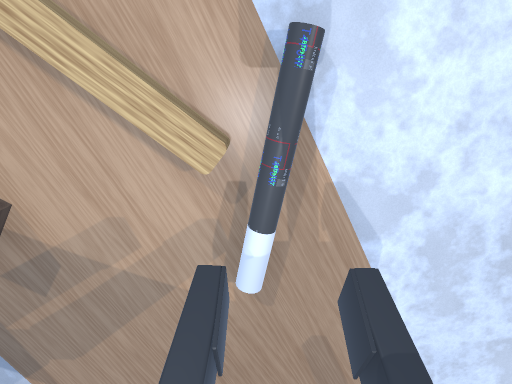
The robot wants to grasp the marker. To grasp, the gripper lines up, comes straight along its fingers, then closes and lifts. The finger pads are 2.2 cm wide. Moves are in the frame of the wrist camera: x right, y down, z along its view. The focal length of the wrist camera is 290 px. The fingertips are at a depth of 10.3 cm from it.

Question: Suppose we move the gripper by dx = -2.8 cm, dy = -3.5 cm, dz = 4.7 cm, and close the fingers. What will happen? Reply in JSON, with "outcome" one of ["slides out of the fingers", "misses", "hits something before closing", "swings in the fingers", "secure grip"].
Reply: {"outcome": "hits something before closing"}

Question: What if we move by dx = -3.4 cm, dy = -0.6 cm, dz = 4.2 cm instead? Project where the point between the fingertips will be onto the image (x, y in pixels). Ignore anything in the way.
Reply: (209, 246)

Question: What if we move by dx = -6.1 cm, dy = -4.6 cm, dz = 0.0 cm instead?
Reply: (115, 154)

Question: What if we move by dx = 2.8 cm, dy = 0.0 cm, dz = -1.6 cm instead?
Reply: (383, 301)

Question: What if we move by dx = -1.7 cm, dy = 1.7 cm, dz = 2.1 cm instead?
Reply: (240, 308)

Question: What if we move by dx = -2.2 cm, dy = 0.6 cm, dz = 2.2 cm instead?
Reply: (230, 281)

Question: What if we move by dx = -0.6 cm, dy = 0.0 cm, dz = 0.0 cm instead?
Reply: (267, 284)

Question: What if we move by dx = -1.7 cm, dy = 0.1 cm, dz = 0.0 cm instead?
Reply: (236, 287)
